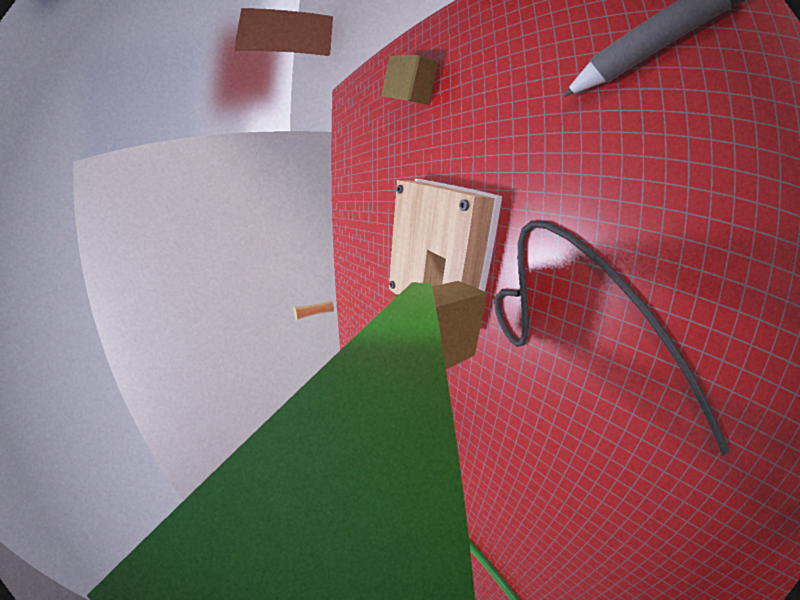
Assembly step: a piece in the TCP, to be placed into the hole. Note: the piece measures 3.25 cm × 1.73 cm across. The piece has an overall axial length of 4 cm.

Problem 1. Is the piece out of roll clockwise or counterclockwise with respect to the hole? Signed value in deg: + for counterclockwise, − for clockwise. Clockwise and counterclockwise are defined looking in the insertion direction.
4

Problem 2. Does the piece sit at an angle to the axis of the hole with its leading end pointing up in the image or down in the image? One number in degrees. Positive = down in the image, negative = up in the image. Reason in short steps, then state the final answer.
Leading end at (468, 317)
10 mm back along its center line: (454, 323)
If it were straight, that would be at (452, 322)
The difference has a component of 0.7 px down in the image
At about 2.19 px/mm, that's 0.7 / 2.19 = 0.3 mm
Its rear end leans asin(0.3 / 10) = 2° that way, so its leading end points up in the image
Answer: -2

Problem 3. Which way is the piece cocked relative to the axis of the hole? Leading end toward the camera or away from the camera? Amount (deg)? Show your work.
If it were straight, the piece would be seen about 48° from end-on
It's seen about 43° from end-on
Its rear end leans 48 - 43 = 5° toward the camera, so its leading end points away from the camera
Answer: Away, 5°

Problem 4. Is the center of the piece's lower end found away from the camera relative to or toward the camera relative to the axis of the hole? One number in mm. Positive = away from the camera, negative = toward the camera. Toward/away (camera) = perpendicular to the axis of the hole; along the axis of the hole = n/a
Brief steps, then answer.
Leading end at (468, 317), hole at (432, 280)
Gap along the axis ≈ 10.1 mm
Pushed straight in, it lands at (482, 313)
Its miss has a component of 41.7 px toward the camera
Scale that way ≈ 1.2 px/mm
Offset = 41.7 / 1.2 = 34.8 mm
Answer: -34.8
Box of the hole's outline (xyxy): [420, 249, 446, 312]
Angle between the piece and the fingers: 45°
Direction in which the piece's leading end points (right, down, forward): [0.79, -0.19, 0.58]
